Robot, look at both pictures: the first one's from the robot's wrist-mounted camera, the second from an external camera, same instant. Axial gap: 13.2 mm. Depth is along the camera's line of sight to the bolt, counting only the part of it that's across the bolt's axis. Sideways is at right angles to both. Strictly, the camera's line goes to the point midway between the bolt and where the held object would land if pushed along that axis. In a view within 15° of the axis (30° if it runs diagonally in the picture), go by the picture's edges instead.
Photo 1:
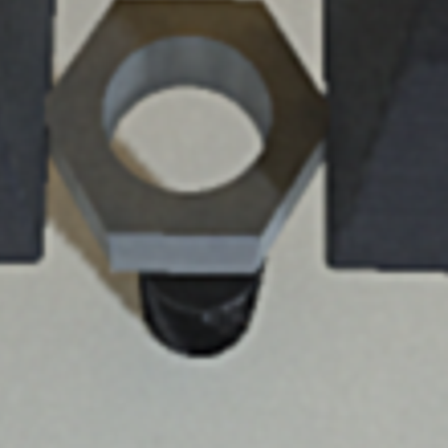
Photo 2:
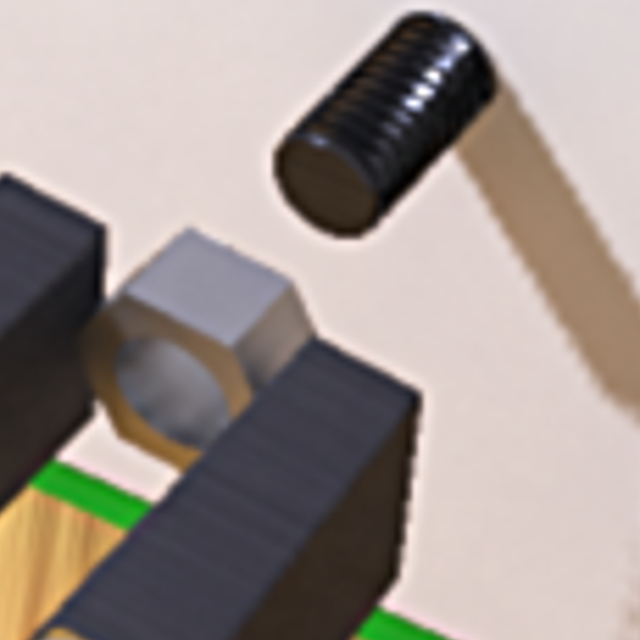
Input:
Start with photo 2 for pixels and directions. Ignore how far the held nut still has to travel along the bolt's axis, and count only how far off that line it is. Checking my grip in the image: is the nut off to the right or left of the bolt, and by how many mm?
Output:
Right, 2.3 mm

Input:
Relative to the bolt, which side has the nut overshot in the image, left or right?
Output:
Right

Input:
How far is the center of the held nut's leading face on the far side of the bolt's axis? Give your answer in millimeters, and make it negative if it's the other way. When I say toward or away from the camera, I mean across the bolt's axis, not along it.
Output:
1.9
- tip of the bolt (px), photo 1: [201, 250]
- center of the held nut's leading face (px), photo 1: [186, 158]
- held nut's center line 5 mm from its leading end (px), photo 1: [186, 132]
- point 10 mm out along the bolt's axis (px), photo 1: [203, 211]
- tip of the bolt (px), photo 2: [322, 189]
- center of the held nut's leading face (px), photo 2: [237, 324]
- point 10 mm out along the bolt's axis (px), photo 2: [249, 267]
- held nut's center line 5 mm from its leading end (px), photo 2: [199, 365]
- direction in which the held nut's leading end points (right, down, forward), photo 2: [0.56, -0.63, 0.53]
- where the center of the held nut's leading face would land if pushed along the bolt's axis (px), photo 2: [334, 221]
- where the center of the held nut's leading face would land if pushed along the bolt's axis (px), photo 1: [185, 216]
